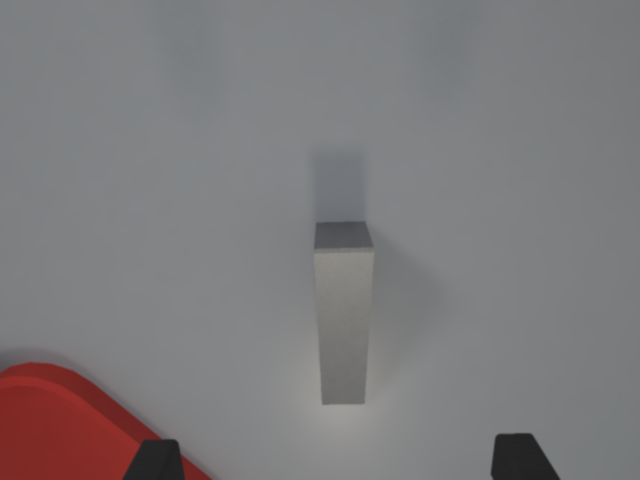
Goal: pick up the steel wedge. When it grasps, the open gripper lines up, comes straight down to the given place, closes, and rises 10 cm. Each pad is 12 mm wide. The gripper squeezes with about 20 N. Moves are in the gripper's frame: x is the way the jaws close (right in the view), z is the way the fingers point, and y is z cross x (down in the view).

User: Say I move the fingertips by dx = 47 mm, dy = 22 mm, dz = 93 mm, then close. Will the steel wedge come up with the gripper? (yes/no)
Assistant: no

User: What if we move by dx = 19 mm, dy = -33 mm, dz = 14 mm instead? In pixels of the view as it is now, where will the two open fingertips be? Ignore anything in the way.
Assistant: (251, 325) and (556, 317)

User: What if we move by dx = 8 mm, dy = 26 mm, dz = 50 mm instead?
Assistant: (252, 407) and (458, 403)

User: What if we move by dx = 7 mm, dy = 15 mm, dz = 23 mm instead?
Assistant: (231, 436) and (481, 431)
